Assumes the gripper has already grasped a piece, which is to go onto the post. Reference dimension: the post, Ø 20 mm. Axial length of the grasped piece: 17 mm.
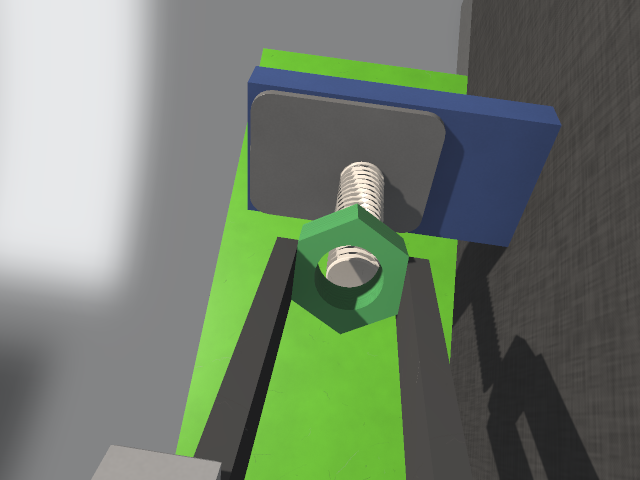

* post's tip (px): [352, 278]
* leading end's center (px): [349, 258]
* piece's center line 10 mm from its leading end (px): [348, 269]
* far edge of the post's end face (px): [351, 296]
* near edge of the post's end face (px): [354, 260]
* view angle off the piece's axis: 20°
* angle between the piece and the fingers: 7°
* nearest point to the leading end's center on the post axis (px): [351, 293]
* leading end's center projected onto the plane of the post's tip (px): [350, 243]
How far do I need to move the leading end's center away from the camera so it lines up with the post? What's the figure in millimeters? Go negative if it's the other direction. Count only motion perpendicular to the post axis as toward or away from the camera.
+16.5
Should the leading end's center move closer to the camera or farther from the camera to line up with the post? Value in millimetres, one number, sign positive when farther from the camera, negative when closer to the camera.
+16.5
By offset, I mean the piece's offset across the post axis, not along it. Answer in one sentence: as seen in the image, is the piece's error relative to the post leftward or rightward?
Its error is leftward.
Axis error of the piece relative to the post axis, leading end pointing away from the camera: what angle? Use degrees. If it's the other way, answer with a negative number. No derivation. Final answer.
+23
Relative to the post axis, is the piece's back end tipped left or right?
right
